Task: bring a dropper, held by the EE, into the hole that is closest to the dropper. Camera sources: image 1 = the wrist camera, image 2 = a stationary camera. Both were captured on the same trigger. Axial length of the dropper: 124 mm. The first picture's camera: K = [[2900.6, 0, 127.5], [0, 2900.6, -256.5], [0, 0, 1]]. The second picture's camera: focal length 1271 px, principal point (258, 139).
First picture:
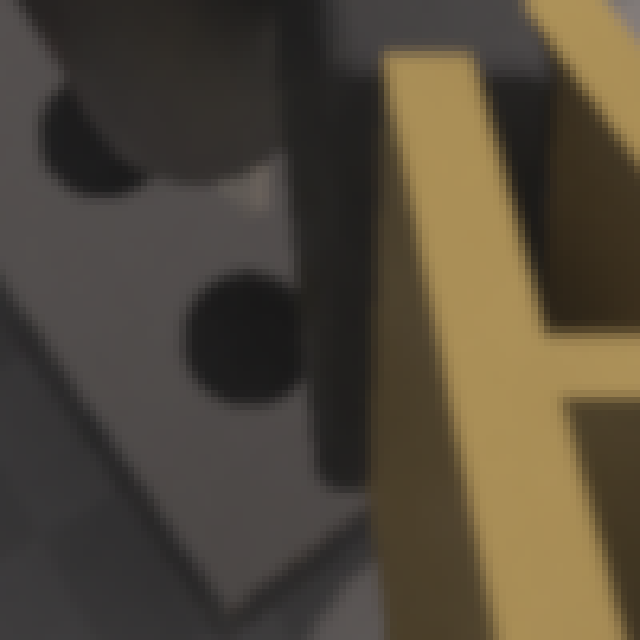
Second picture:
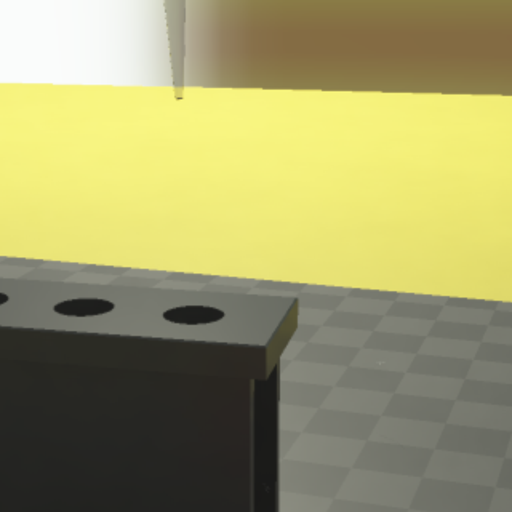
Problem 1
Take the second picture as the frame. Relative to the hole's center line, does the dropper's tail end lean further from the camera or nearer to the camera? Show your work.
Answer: If it were straight, the dropper would be seen about 82° from end-on
It's seen about 77° from end-on
Its tail end leans 82 - 77 = 5° nearer to the camera, so its tip points further from the camera
So: Nearer

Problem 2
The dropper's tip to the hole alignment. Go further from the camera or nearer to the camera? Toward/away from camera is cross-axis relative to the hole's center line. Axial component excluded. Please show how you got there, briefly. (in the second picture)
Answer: Tip at (179, 98), hole at (193, 314)
Gap along the axis ≈ 44.0 mm
Pushed straight in, it lands at (180, 310)
Its miss has a component of 4.2 px further from the camera
Scale that way ≈ 1.49 px/mm
Offset = 4.2 / 1.49 = 2.8 mm
So: Nearer

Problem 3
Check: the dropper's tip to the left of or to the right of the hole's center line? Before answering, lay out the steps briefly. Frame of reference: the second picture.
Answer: Tip at (179, 98), hole at (193, 314)
Gap along the axis ≈ 44.0 mm
Pushed straight in, it lands at (180, 310)
Its miss has a component of 12.9 px to the left
Scale that way ≈ 4.9 px/mm
Offset = 12.9 / 4.9 = 2.6 mm
So: Left
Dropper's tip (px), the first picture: (253, 204)
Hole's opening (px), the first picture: (249, 338)
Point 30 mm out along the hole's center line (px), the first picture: (254, 283)
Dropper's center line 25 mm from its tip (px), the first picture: (230, 149)
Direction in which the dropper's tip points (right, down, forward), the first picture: [0.10, 0.30, 0.95]
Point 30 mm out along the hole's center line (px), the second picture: (192, 170)
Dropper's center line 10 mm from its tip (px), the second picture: (176, 49)
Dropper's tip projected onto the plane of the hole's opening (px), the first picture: (246, 296)
